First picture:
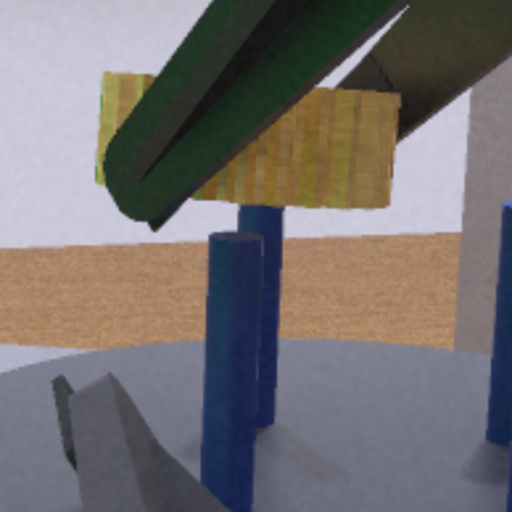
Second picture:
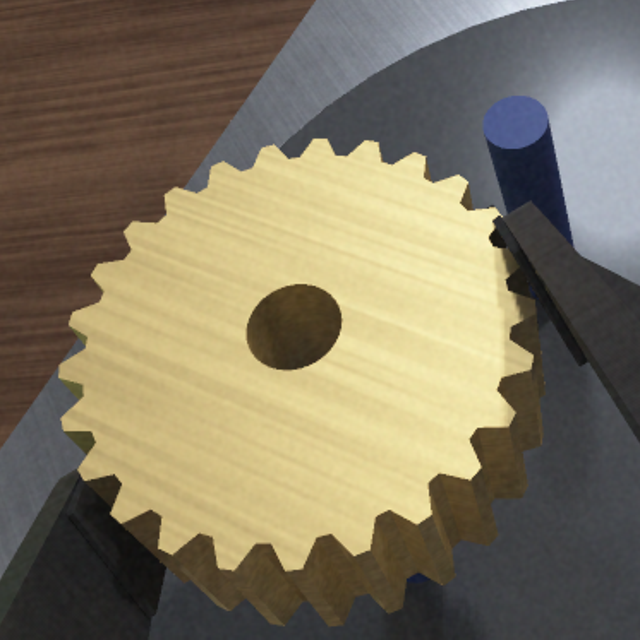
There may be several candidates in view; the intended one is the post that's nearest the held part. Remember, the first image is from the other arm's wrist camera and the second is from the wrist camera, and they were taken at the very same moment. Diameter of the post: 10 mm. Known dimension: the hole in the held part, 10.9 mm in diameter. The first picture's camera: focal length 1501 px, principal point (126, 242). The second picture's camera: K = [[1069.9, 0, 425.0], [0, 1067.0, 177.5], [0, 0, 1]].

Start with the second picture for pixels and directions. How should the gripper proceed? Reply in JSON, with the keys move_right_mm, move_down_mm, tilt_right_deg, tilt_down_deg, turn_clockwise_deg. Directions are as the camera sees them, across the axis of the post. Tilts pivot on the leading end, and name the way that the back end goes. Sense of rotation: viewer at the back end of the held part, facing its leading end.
{"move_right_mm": -2.1, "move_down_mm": 3.4, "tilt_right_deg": -4, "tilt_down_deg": 3, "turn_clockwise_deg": 0}
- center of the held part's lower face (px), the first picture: (241, 193)
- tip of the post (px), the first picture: (236, 236)
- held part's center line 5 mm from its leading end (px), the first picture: (243, 166)
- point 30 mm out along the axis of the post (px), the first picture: (242, 70)
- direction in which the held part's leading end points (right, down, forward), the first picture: [-0.08, 0.99, 0.10]
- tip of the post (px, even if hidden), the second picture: (330, 450)
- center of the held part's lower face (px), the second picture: (331, 403)
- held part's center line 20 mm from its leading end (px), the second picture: (294, 326)
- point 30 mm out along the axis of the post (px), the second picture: (251, 356)
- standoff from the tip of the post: 7 mm
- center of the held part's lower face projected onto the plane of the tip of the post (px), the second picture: (347, 424)
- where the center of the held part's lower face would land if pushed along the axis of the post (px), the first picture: (239, 232)
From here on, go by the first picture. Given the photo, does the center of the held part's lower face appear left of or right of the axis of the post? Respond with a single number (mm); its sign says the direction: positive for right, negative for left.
1
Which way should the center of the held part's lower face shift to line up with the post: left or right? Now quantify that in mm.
left, 1 mm
